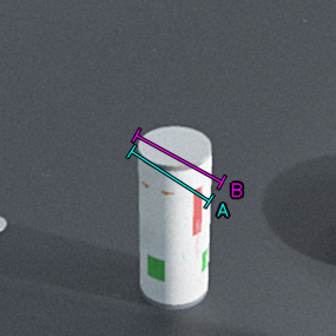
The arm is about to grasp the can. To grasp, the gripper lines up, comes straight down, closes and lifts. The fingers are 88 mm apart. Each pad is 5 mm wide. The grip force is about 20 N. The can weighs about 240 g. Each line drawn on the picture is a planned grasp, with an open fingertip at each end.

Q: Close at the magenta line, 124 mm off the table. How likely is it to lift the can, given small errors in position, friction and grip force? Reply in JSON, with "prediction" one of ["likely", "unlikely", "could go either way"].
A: {"prediction": "likely"}
